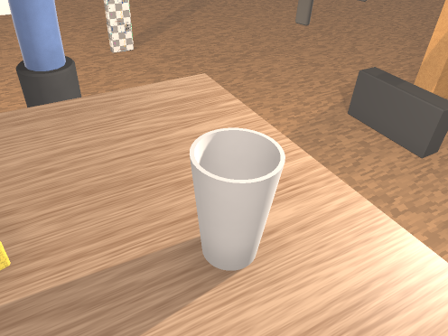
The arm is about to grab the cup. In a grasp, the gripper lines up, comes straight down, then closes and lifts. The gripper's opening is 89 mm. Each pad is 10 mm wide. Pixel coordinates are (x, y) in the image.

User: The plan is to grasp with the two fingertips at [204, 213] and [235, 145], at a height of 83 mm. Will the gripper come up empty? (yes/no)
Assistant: no
